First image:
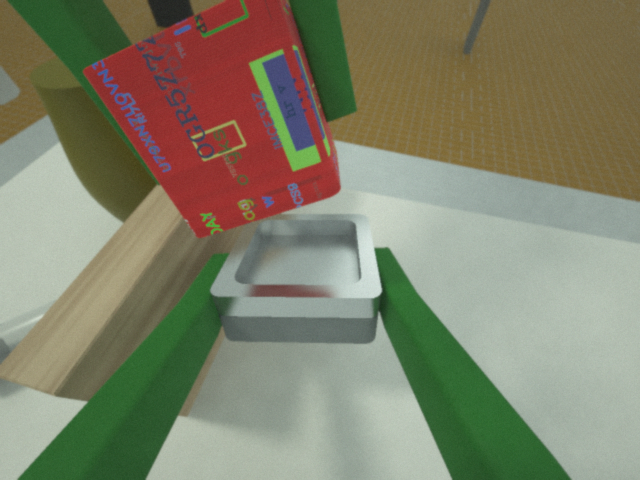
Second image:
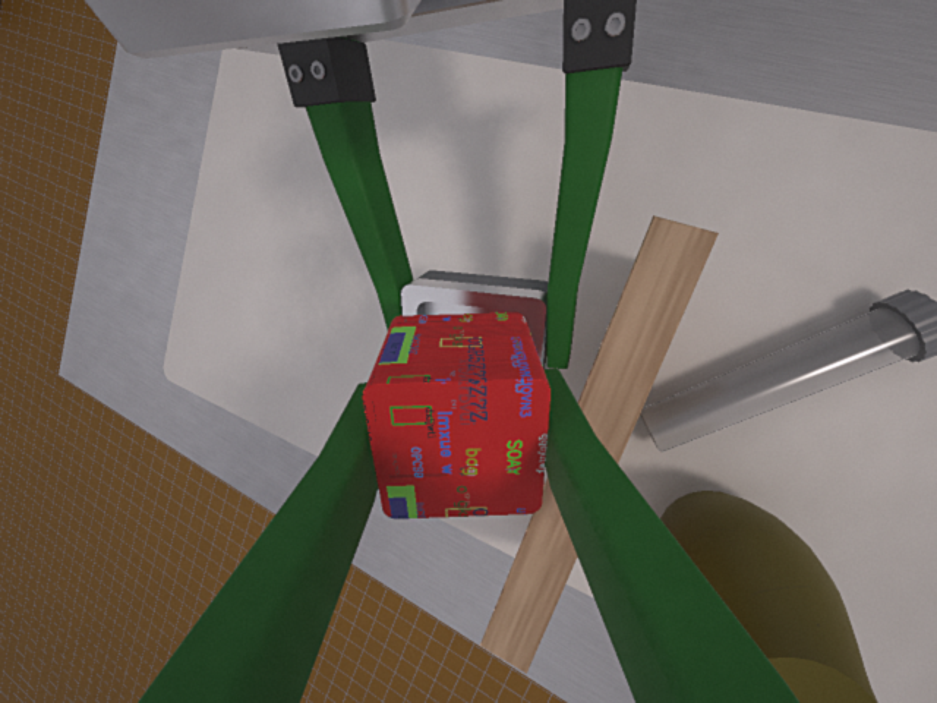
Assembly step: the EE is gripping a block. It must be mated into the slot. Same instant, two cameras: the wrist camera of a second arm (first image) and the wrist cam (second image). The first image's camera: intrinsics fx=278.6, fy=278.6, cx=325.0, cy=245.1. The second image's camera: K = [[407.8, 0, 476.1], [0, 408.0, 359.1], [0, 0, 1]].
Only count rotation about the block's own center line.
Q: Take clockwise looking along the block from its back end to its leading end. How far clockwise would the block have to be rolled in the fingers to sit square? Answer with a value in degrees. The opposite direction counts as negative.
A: -3

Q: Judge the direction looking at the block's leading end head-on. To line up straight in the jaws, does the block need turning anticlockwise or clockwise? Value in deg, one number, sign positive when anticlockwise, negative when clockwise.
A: -3
